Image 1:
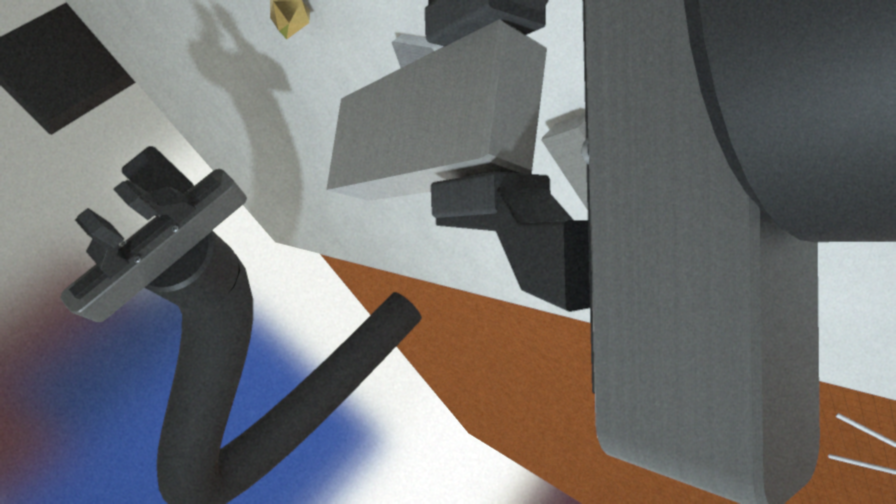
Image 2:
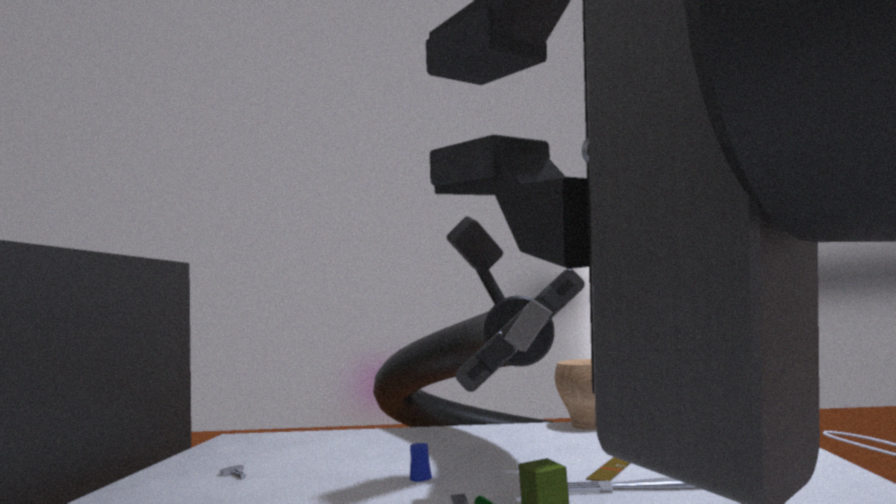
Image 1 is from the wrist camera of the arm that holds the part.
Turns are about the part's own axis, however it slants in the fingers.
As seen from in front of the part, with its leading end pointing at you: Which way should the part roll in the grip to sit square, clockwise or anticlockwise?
Clockwise

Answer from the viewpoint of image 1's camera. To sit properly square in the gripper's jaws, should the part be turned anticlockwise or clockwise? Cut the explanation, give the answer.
Anticlockwise
